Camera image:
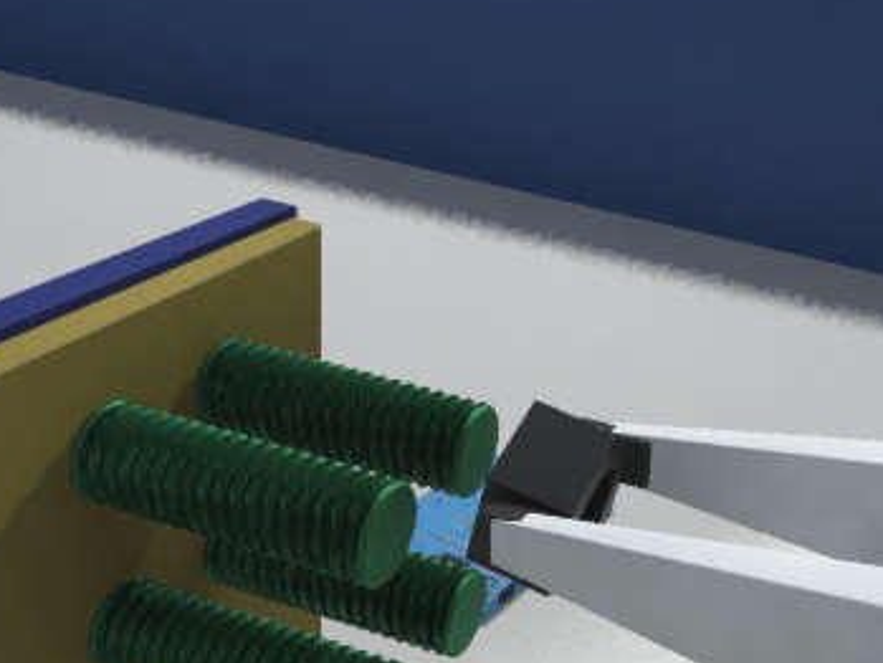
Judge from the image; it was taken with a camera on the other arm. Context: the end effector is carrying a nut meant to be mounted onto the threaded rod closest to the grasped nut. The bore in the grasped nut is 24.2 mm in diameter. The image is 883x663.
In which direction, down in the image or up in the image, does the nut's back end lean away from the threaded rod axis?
Down
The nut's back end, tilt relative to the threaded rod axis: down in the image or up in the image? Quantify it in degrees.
Down, 9°
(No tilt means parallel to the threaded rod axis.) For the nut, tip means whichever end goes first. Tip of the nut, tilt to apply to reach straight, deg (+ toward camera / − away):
-5°
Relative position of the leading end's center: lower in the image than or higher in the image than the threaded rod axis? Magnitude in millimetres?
Lower, 4.2 mm
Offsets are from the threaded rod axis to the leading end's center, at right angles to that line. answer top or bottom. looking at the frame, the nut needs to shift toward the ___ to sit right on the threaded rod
top
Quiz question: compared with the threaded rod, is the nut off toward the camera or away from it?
Toward it
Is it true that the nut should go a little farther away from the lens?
Yes
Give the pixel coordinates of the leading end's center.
(512, 480)
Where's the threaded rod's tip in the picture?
(479, 452)
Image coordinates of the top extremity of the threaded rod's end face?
(492, 408)
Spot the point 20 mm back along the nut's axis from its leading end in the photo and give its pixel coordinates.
(590, 515)
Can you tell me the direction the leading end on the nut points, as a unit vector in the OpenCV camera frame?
[-0.90, -0.39, 0.16]
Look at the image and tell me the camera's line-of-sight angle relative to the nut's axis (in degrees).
76°
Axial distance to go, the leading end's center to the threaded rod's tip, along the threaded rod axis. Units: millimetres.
11.9 mm
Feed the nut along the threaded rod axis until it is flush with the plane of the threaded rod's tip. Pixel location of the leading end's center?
(465, 467)
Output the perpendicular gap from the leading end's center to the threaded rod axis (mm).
7.2 mm
